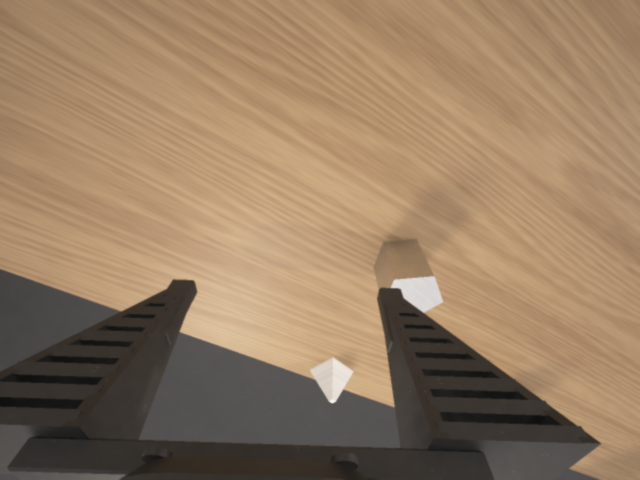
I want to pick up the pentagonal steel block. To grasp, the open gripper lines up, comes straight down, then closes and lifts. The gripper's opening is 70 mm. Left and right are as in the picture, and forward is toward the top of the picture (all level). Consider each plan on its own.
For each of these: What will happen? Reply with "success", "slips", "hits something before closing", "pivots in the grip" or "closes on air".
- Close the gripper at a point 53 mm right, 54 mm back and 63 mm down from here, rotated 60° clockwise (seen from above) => slips
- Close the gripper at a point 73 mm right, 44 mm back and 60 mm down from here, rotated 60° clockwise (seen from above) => success
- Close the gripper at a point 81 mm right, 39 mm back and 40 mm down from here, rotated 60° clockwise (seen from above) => closes on air
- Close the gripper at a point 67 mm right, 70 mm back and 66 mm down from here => slips
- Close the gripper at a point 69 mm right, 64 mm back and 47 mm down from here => slips
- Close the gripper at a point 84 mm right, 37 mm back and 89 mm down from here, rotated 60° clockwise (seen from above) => hits something before closing
